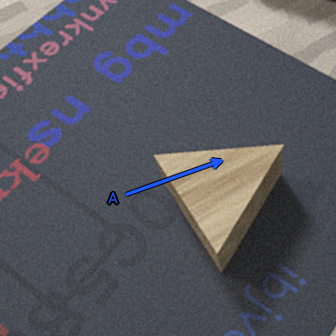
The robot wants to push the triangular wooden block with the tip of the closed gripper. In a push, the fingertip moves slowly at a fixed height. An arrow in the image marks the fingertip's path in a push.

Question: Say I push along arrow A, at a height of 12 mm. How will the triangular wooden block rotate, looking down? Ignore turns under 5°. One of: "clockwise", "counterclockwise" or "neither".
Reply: clockwise
